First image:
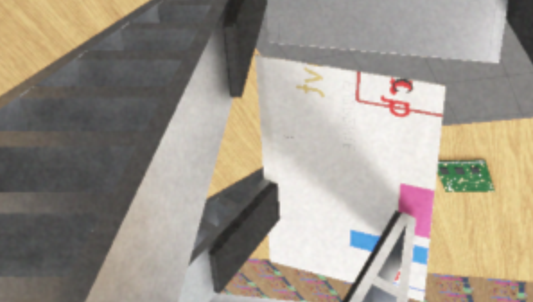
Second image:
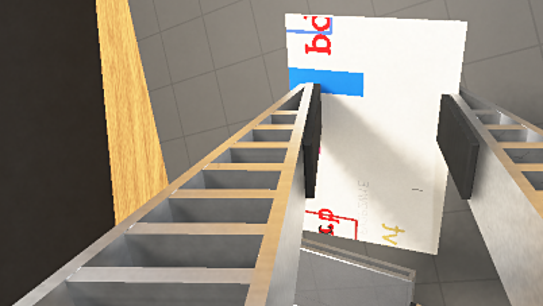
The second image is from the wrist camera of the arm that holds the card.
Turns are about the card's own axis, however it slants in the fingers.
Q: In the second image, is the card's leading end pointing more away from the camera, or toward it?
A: Away
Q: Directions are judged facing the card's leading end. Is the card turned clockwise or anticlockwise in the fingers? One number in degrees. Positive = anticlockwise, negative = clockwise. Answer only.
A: 14.3
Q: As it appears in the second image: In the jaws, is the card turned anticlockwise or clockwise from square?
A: Clockwise
